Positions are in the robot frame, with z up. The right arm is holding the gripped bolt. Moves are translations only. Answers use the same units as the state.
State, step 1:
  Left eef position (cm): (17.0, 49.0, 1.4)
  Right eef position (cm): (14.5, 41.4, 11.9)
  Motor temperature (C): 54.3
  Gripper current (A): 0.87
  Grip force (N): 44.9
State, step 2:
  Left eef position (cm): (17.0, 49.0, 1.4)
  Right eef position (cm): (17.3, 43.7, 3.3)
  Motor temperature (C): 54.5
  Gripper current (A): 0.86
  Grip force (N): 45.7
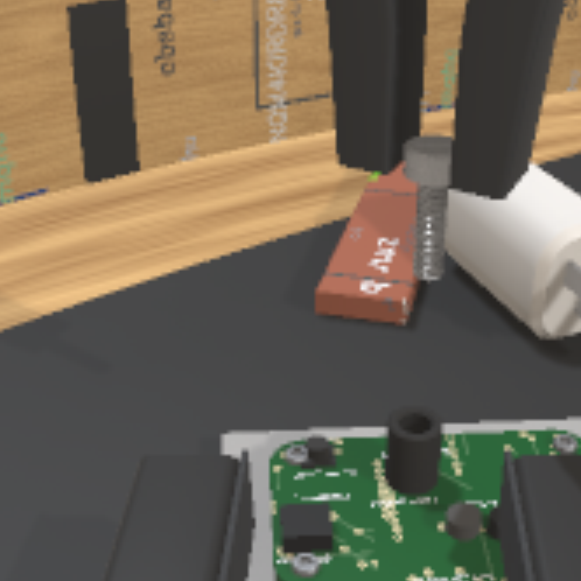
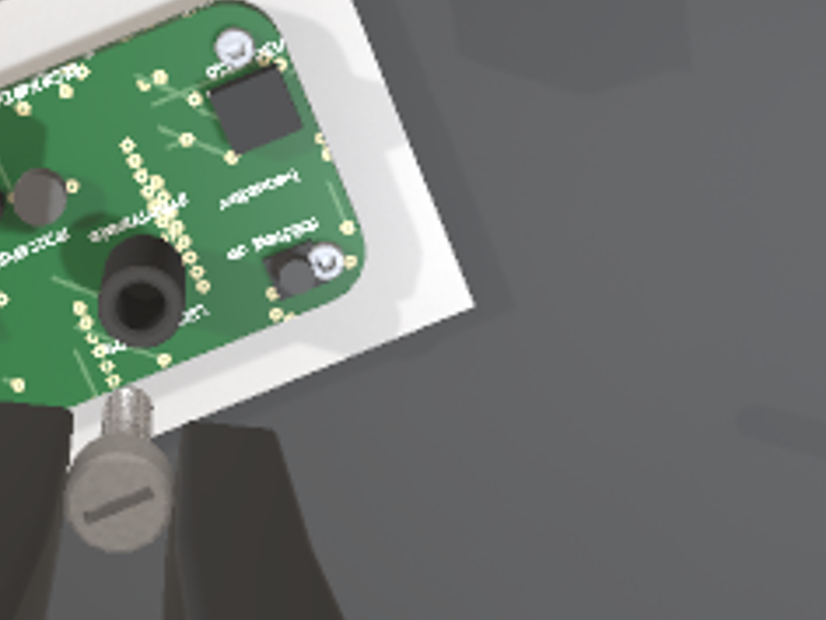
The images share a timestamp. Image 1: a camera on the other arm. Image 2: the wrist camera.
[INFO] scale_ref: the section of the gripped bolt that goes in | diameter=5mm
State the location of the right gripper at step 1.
(14.5, 41.4, 11.9)
